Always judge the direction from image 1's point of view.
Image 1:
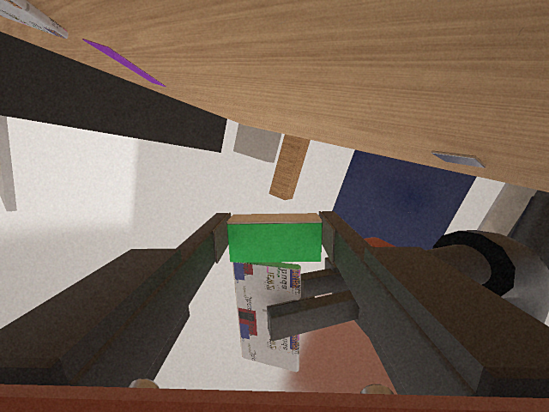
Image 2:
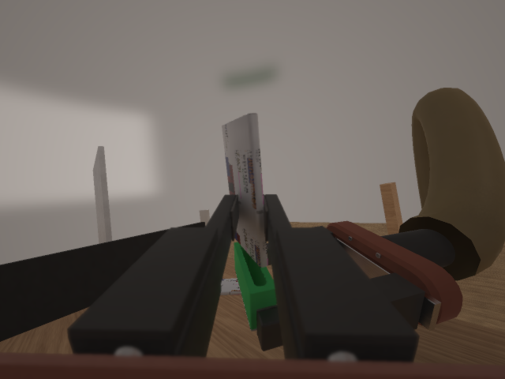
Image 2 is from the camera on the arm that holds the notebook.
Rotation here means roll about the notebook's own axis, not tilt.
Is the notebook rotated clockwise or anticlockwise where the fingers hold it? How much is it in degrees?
clockwise, 28 deg
